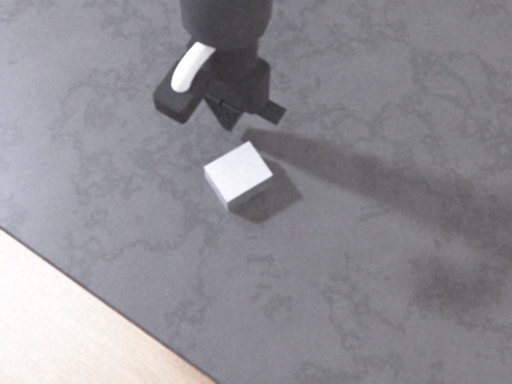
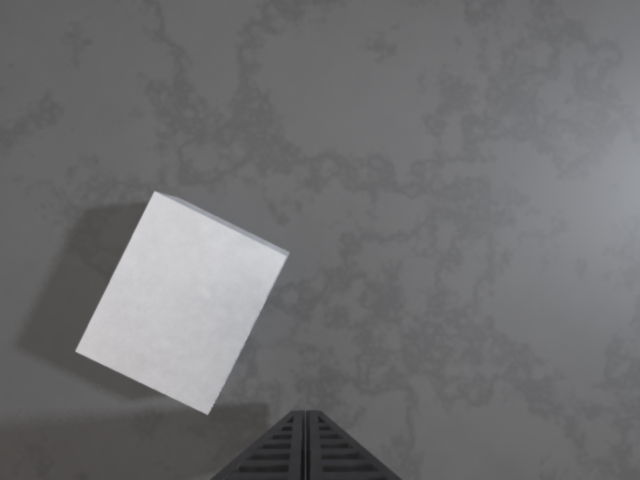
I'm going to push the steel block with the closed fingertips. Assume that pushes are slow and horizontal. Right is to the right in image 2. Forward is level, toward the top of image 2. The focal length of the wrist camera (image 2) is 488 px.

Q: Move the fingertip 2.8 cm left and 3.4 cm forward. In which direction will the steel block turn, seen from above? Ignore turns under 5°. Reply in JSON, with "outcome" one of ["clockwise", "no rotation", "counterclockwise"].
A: {"outcome": "no rotation"}
